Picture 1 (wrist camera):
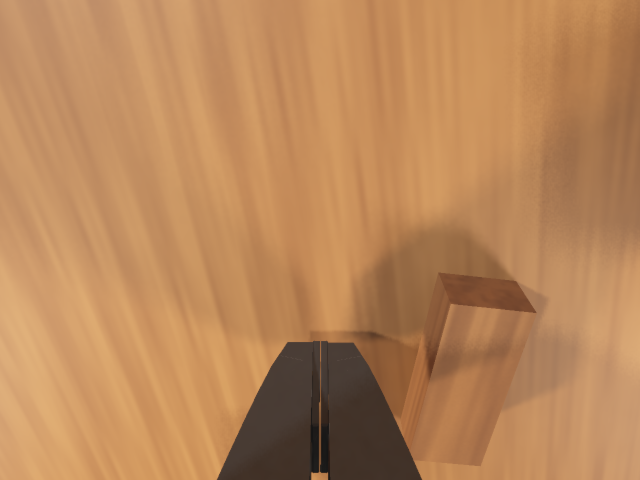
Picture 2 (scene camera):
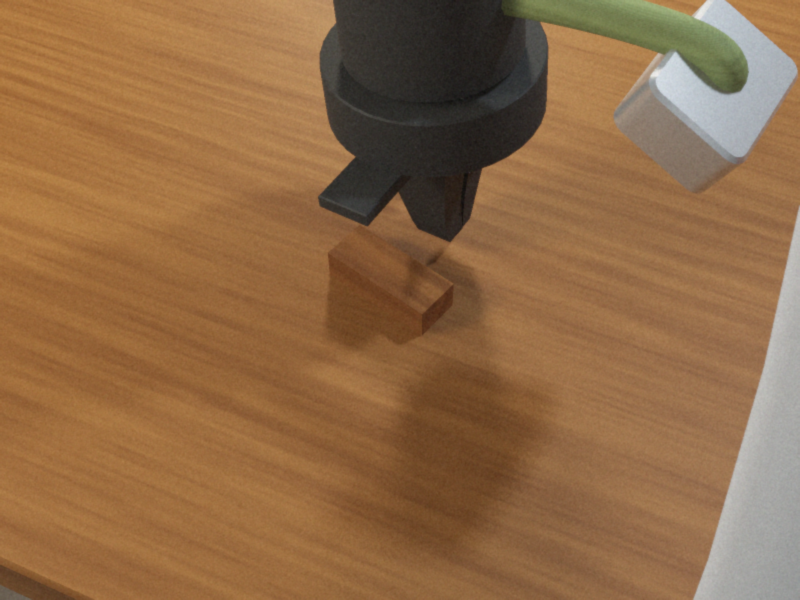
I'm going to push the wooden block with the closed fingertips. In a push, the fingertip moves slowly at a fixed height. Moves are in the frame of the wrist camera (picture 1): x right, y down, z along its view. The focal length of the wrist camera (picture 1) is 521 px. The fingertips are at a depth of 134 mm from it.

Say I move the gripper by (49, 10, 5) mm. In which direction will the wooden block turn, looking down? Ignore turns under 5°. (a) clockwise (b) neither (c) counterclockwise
c
